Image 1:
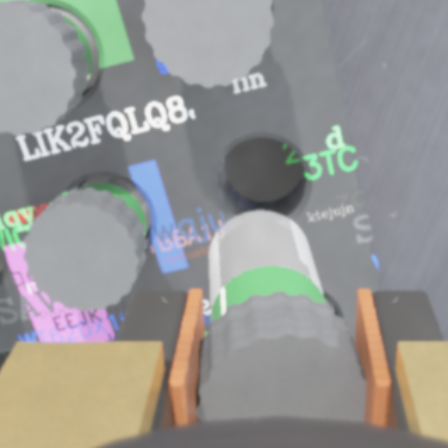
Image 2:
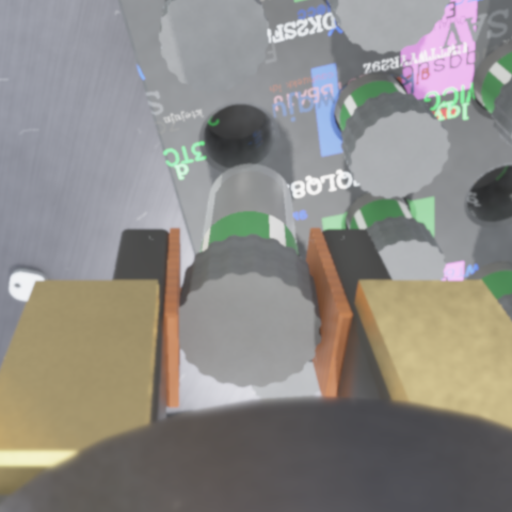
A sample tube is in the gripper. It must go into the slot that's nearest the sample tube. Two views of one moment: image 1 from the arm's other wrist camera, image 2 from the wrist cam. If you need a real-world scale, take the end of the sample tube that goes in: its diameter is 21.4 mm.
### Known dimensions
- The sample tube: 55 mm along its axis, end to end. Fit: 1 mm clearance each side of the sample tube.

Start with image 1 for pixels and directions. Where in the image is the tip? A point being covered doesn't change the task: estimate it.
(259, 256)
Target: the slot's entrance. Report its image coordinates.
(262, 183)
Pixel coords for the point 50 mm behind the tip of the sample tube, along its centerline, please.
(281, 391)
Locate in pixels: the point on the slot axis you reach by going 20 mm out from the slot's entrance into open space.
(260, 204)
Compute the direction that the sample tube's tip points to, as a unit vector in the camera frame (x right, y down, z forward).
[-0.09, -0.51, 0.85]
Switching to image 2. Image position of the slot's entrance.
(239, 139)
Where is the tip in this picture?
(249, 200)
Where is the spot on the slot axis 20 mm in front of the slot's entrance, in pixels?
(243, 169)
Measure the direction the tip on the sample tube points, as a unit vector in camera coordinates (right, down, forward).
[0.09, -0.52, 0.85]
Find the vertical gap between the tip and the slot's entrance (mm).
44.5 mm
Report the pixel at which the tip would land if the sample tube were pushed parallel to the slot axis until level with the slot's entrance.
(239, 127)
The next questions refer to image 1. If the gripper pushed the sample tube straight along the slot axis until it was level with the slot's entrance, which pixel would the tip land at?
(263, 200)
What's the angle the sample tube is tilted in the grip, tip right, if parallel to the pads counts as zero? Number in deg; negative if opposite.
-5
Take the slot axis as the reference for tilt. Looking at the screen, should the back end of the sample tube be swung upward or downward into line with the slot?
upward
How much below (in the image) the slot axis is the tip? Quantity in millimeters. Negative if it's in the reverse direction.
4.5
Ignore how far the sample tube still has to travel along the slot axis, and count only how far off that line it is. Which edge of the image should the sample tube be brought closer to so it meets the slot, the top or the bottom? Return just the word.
top
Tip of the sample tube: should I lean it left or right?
Right.
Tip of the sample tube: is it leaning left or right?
Left.
